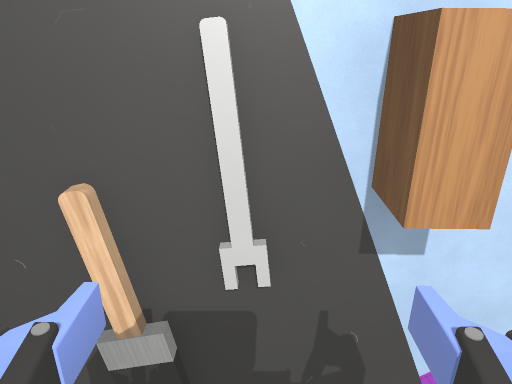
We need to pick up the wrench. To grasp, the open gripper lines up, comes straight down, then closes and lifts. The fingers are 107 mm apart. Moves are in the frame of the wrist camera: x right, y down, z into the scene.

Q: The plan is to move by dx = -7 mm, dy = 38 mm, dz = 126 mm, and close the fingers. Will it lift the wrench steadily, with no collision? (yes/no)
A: no
